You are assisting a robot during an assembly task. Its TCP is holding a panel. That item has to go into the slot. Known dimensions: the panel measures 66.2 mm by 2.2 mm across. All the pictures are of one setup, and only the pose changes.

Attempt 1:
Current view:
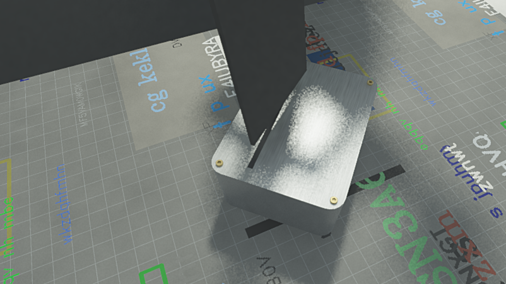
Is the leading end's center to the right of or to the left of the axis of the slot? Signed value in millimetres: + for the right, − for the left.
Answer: 5.5

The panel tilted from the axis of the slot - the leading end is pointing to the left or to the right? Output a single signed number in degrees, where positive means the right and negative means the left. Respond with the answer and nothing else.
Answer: 5.4

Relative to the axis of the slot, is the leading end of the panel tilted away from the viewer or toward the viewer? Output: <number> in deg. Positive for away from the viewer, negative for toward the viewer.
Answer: -5.1

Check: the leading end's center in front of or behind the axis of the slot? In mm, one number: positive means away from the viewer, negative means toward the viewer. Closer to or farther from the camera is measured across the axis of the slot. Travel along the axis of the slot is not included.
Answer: 6.3
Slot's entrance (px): (272, 121)
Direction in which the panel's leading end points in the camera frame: [0.08, 0.57, 0.82]

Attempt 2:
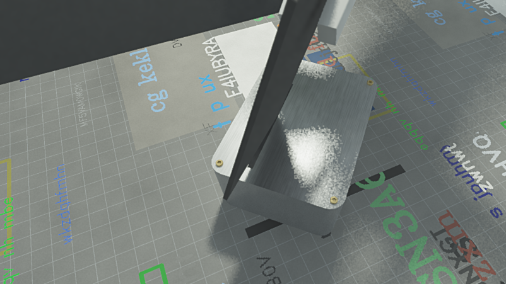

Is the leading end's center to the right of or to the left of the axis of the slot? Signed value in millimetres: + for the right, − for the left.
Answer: -11.4

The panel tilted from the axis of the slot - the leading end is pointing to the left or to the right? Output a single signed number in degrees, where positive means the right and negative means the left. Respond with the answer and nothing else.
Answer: -17.5

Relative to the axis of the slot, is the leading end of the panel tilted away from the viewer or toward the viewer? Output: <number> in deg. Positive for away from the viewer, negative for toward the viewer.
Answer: -0.5

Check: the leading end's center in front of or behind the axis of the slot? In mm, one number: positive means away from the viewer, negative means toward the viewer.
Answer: -24.0
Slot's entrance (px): (272, 121)
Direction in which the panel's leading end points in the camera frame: [-0.31, 0.51, 0.80]

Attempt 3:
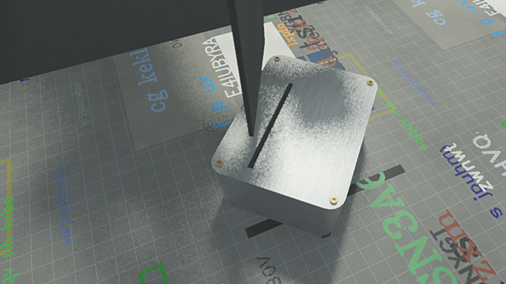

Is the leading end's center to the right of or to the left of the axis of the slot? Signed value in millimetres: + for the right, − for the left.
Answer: -6.4

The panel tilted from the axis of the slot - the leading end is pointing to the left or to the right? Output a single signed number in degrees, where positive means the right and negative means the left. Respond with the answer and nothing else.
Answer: 0.0

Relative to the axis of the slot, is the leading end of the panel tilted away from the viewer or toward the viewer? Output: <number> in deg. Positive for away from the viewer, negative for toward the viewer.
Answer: 0.0

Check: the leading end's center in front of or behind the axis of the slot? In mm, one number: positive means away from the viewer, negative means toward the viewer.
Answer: 3.2
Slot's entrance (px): (272, 121)
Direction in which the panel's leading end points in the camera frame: [-0.01, 0.50, 0.87]

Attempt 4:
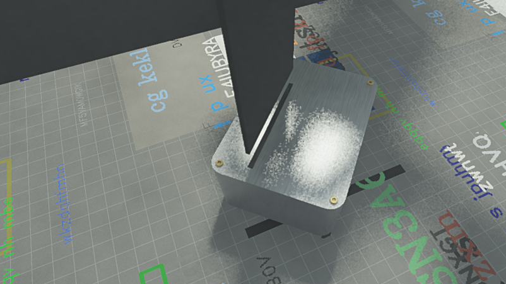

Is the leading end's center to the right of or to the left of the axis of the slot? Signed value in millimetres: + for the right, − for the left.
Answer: 0.0

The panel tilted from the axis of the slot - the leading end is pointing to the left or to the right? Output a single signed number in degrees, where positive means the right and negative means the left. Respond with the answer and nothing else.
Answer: 0.0

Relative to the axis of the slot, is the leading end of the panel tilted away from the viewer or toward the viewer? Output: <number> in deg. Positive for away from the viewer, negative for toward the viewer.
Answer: 0.0

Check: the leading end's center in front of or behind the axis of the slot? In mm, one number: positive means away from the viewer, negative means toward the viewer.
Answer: 0.0
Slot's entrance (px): (272, 121)
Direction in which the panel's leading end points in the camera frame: [-0.01, 0.50, 0.87]

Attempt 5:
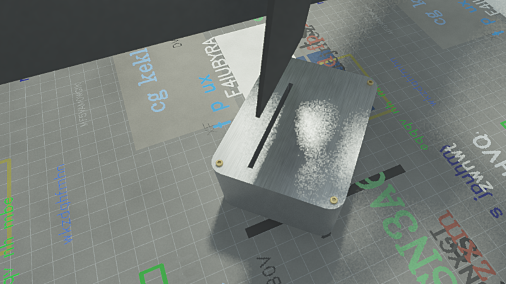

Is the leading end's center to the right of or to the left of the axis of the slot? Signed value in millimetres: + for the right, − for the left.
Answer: 5.7

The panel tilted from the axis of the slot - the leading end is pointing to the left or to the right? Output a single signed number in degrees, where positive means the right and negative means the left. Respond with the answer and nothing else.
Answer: -8.4

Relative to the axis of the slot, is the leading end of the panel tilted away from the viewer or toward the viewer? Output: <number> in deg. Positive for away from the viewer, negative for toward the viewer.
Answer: 2.2

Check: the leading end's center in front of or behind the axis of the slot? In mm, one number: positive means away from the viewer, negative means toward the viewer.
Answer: 10.7
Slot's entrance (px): (272, 121)
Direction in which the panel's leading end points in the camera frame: [-0.16, 0.46, 0.87]

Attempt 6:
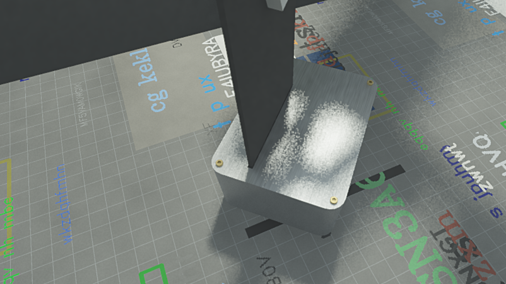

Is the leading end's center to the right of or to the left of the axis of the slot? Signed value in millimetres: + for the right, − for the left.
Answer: 0.2

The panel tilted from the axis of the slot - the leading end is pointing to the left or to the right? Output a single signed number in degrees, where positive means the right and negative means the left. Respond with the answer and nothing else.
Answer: 0.1

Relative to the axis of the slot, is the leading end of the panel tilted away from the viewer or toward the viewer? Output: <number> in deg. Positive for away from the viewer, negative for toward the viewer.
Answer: -0.2

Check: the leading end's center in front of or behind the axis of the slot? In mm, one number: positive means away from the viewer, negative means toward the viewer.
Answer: 0.2
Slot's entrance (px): (272, 121)
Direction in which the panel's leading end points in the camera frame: [-0.01, 0.50, 0.87]

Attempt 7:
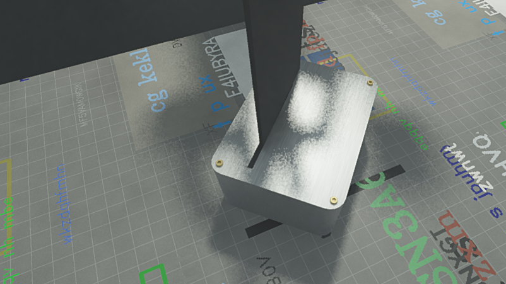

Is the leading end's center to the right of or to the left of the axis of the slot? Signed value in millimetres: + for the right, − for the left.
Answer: 5.8

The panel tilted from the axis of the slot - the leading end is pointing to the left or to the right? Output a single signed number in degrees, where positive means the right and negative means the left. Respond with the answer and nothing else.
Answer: 0.0

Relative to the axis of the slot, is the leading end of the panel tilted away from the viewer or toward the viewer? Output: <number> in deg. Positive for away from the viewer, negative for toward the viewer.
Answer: 0.0

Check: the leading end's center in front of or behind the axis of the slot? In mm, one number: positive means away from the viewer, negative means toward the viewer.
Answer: 13.1
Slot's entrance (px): (272, 121)
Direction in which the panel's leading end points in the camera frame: [-0.01, 0.50, 0.87]
